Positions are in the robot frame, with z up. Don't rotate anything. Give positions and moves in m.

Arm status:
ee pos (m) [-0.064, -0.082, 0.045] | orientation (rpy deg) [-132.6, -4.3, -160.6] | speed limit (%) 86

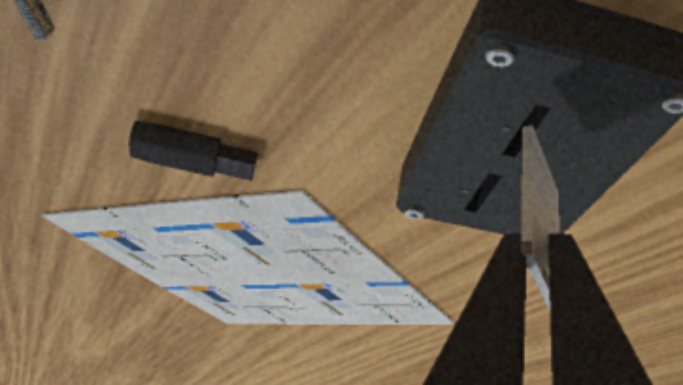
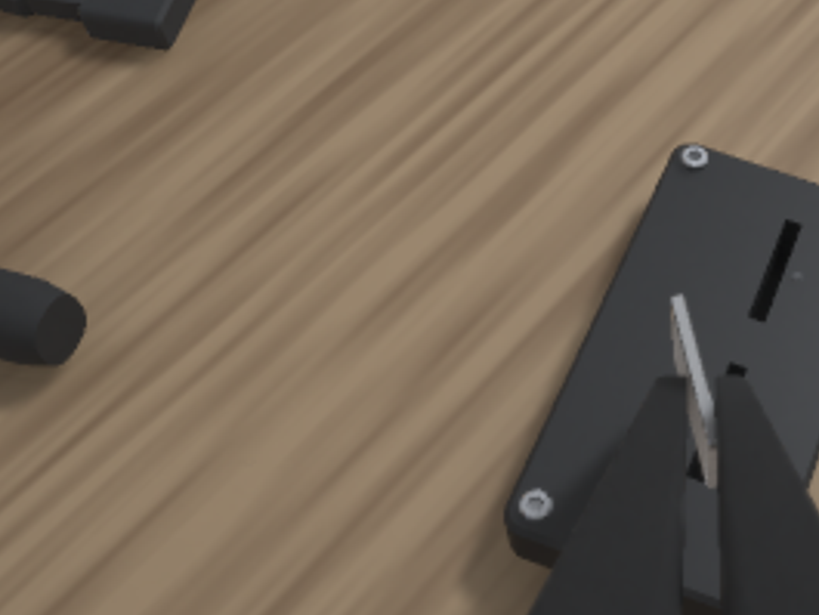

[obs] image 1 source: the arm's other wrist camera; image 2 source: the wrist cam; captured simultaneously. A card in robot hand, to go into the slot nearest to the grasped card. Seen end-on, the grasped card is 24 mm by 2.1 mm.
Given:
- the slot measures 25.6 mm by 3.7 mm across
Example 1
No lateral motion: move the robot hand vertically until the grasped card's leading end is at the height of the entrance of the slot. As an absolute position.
[-0.064, -0.082, 0.035]
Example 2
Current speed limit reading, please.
86%
